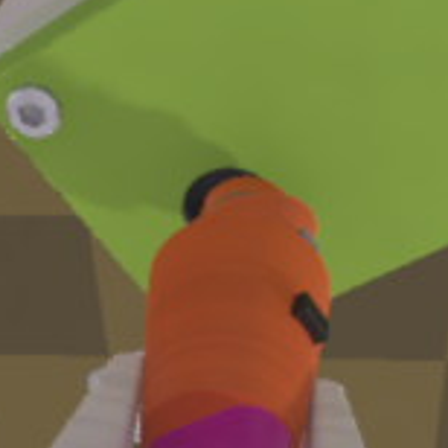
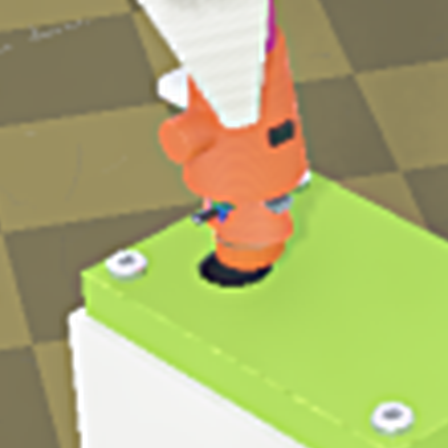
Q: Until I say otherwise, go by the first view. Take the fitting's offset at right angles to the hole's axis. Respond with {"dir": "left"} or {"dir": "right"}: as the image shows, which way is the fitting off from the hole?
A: {"dir": "right"}
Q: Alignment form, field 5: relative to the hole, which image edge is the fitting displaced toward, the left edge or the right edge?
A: Right edge
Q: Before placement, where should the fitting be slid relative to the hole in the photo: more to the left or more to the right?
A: It should be slid more to the left.
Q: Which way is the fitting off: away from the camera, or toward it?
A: toward
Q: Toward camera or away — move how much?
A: 2.5 mm away from the camera.
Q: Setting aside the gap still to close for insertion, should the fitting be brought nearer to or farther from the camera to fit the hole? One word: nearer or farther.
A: farther
